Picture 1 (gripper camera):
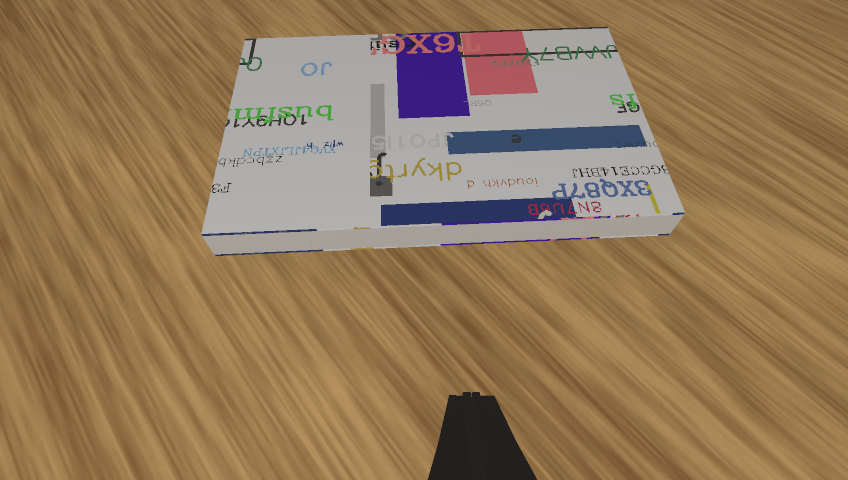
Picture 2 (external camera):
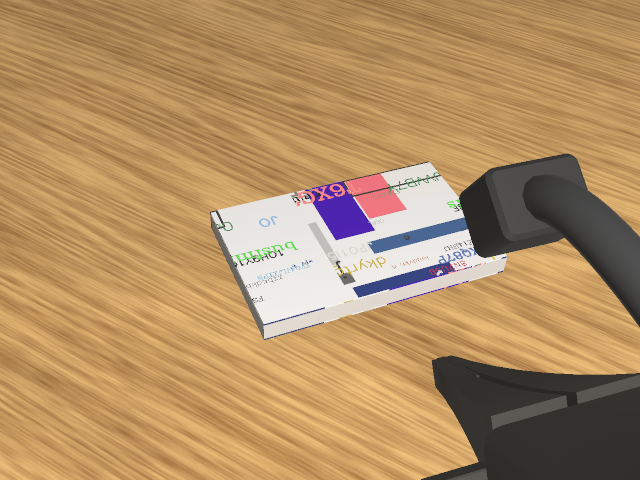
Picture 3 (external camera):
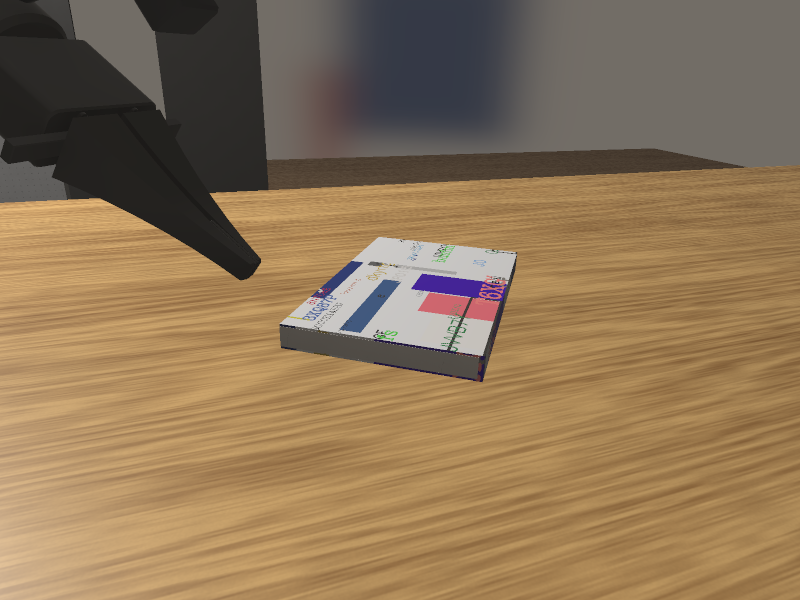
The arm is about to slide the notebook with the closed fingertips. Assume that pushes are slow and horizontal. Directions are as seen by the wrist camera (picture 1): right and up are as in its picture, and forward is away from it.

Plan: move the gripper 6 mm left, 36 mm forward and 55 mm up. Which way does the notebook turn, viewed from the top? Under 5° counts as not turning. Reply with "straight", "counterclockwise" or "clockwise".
straight
